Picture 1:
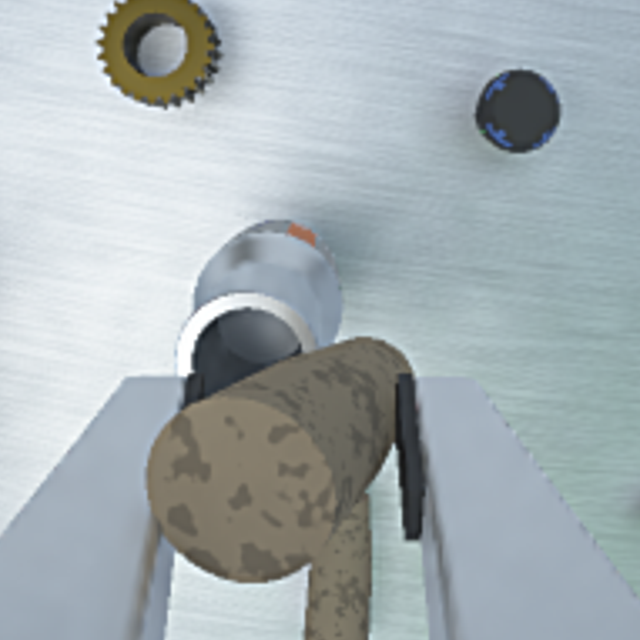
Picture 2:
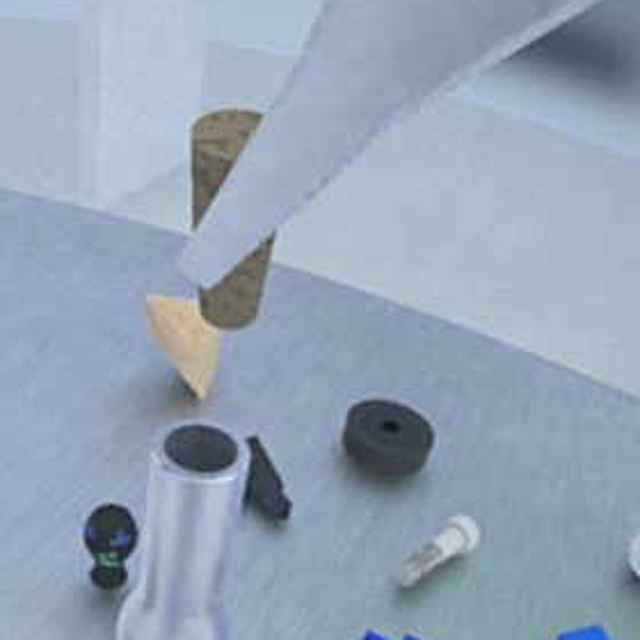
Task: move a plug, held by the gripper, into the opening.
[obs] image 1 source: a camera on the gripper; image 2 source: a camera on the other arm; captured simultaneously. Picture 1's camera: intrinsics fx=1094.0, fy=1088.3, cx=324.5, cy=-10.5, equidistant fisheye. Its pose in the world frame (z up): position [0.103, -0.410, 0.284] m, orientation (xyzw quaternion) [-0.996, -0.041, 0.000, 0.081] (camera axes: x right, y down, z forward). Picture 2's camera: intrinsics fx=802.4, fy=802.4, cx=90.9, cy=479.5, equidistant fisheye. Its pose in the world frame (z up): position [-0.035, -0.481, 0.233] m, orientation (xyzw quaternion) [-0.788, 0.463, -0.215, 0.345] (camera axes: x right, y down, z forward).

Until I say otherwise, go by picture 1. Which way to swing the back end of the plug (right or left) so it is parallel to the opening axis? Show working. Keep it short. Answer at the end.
Tip at (366, 385)
30 mm back along its center line: (291, 449)
If it were straight, that would be at (379, 446)
The difference has a component of 88.2 px left
At about 10.33 px/mm, that's 88.2 / 10.33 = 8.5 mm
Its back end leans asin(8.5 / 30) = 16° that way, so its tip points right
So: Right

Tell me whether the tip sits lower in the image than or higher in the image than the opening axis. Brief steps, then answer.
Tip at (366, 385), opening at (247, 362)
Gap along the axis ≈ 26.0 mm
Pushed straight in, it lands at (358, 351)
Its miss has a component of 11.4 px up in the image
Scale that way ≈ 6.56 px/mm
Offset = 11.4 / 6.56 = 1.7 mm
So: Higher

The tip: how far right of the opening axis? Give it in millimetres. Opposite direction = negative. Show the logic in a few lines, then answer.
Tip at (366, 385), opening at (247, 362)
Gap along the axis ≈ 26.0 mm
Pushed straight in, it lands at (358, 351)
Its miss has a component of 111.1 px right
Scale that way ≈ 6.83 px/mm
Offset = 111.1 / 6.83 = 16.3 mm
So: 16.3

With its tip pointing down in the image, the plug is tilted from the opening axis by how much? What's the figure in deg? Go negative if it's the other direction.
-1

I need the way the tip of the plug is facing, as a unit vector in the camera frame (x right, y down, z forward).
[0.28, 0.14, 0.95]

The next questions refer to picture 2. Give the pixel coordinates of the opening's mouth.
(201, 447)

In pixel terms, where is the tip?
(228, 309)

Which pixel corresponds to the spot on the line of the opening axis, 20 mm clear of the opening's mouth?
(211, 372)

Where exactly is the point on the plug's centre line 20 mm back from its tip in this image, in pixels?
(233, 238)

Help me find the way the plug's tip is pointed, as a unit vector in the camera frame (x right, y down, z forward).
[0.08, 0.53, 0.84]

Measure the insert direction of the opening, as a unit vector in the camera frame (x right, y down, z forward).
[-0.02, 0.74, 0.67]

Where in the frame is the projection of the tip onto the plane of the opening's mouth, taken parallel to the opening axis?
(215, 405)

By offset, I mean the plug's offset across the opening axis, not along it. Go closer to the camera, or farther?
Closer.

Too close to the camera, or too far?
Too far.

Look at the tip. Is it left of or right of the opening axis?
Right

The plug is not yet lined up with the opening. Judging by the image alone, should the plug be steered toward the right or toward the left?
Toward the left
